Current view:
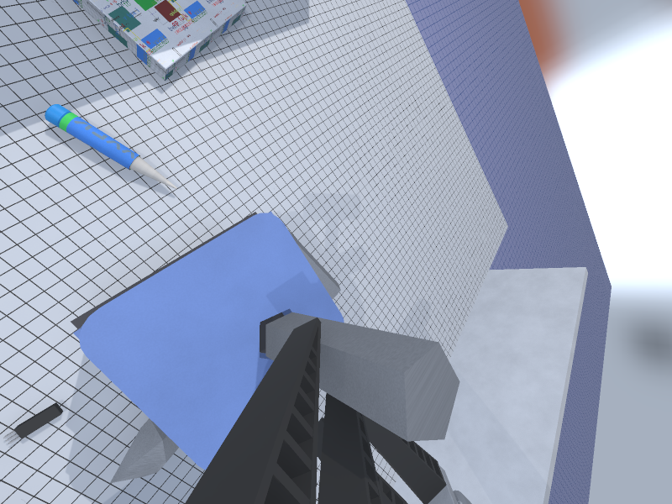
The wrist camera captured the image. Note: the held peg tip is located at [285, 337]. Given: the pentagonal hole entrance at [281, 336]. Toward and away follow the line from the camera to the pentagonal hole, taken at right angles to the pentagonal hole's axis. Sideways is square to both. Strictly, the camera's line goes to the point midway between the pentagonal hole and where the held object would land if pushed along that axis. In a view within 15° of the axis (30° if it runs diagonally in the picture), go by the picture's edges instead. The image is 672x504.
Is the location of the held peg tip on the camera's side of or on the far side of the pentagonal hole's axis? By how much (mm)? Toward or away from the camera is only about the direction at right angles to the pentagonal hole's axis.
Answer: 1.7 mm to the camera's side
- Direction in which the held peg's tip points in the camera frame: [-0.58, 0.09, 0.81]
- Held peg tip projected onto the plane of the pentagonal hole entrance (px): [279, 334]
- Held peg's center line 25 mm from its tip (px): [305, 344]
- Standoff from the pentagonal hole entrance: 8.3 mm
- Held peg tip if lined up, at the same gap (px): [287, 338]
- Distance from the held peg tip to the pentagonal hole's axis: 1.8 mm
